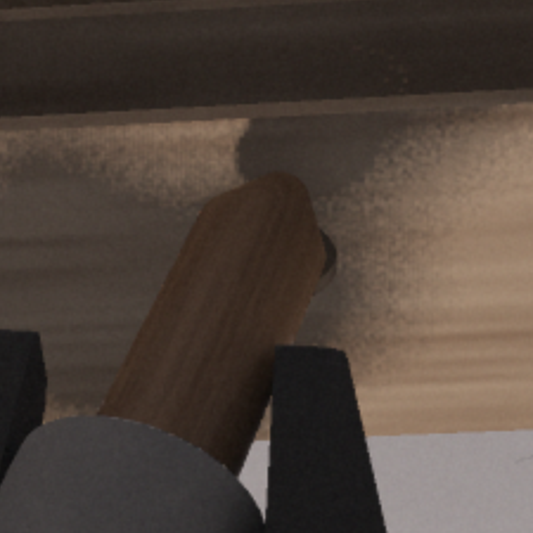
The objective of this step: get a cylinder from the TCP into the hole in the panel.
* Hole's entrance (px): [275, 260]
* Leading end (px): [284, 192]
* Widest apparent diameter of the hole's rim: 126 px
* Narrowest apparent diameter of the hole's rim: 90 px
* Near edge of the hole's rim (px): [277, 213]
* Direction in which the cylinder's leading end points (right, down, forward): [0.25, -0.75, 0.61]
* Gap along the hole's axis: 0.8 mm
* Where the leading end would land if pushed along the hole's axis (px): [284, 186]

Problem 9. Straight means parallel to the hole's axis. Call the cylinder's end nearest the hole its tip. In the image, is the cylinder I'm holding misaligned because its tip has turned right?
Yes

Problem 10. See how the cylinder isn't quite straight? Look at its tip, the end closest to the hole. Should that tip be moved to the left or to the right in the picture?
Left

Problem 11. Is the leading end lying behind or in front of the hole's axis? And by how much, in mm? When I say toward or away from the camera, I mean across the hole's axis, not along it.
In front, 10.7 mm

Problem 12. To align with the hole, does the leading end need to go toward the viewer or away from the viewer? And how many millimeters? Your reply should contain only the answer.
Away, 10.7 mm
